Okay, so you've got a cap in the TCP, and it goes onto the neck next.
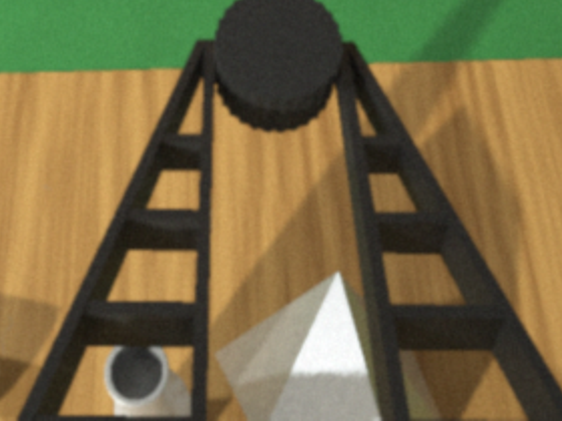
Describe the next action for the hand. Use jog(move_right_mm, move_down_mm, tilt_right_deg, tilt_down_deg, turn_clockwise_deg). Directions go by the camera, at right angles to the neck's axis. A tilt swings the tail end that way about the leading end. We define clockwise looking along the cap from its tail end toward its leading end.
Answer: jog(-22.7, 32.4, 0, 0, 0)
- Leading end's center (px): x=274, y=77
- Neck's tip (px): x=136, y=370
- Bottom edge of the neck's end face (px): x=134, y=406
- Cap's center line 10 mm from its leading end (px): x=278, y=45
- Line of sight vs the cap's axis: 27°
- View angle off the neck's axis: 10°
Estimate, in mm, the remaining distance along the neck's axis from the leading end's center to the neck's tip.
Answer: Unclear from nearly end-on: about 39 to 57 mm. A side view would help.
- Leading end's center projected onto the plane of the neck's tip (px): x=258, y=194
